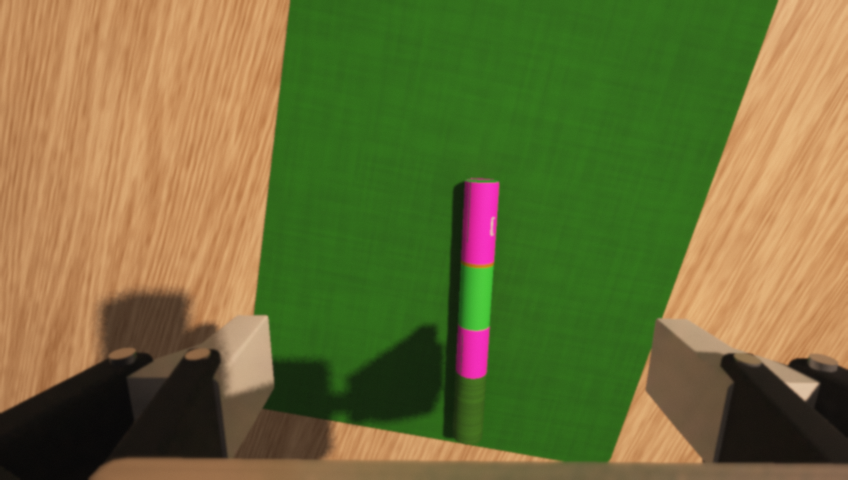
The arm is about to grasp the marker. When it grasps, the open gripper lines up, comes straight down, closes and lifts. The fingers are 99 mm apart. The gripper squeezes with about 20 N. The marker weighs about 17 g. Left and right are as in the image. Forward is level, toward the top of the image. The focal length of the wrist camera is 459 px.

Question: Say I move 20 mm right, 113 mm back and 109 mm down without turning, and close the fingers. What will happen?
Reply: It's held firmly, and lifts cleanly.
